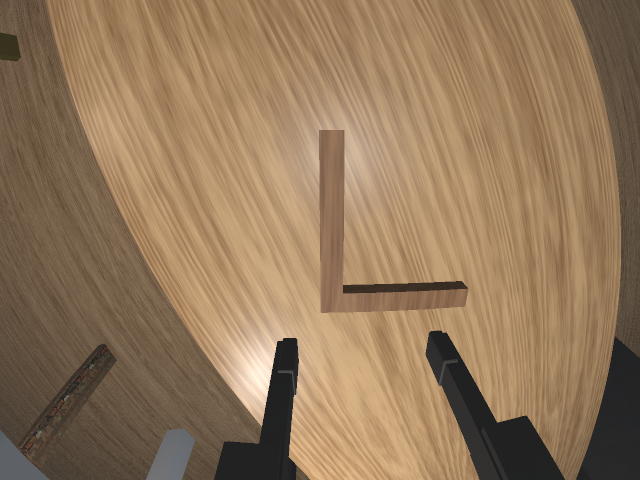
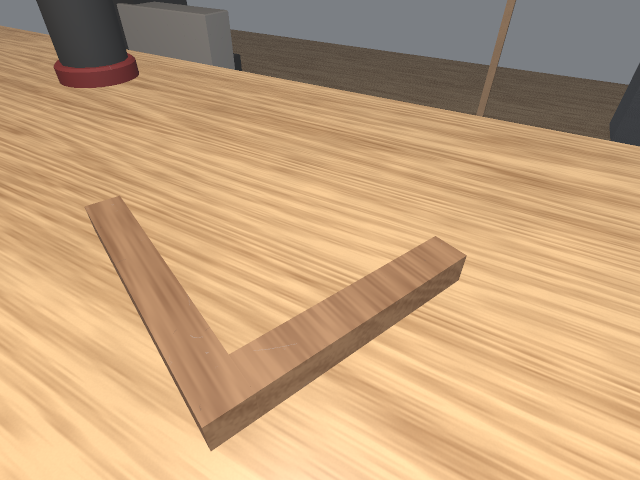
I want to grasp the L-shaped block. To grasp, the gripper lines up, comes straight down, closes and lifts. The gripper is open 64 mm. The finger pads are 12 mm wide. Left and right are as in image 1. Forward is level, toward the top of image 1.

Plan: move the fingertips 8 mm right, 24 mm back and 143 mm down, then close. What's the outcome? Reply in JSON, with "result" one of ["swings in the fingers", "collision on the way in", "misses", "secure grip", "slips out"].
{"result": "secure grip"}

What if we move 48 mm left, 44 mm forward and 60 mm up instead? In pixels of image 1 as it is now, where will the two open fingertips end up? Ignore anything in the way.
(122, 343) and (340, 351)

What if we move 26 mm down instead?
(300, 321) and (413, 316)
